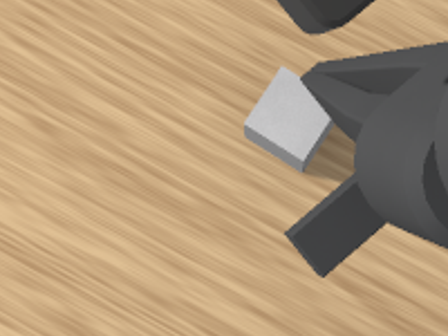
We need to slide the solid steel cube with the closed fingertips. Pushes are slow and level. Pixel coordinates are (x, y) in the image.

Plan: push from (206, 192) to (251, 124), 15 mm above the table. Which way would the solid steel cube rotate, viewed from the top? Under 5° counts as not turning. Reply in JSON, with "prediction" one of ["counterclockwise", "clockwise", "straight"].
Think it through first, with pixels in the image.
In the image, it goes mostly up.
The center of mass is at (292, 120).
The push's line passes left of the center of mass.
Pushing up, left of the center of mass, turns it clockwise.
Answer: {"prediction": "clockwise"}
